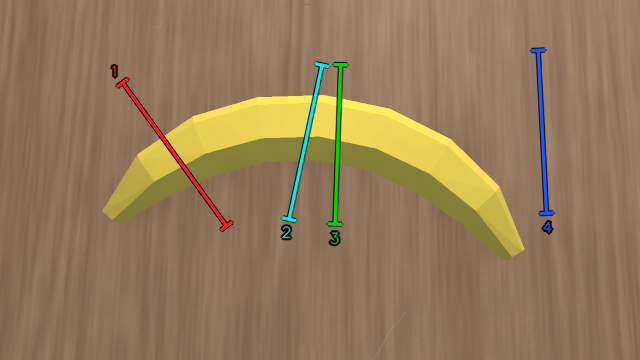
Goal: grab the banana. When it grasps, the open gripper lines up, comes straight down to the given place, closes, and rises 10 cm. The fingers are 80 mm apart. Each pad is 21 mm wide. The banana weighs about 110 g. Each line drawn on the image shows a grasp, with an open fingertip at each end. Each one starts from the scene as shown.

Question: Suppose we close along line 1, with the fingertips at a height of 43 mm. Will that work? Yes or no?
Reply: No

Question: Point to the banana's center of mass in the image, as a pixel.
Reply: (318, 153)

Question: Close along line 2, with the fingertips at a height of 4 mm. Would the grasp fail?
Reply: No.

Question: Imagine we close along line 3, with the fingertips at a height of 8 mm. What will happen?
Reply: It's held firmly, and lifts cleanly.
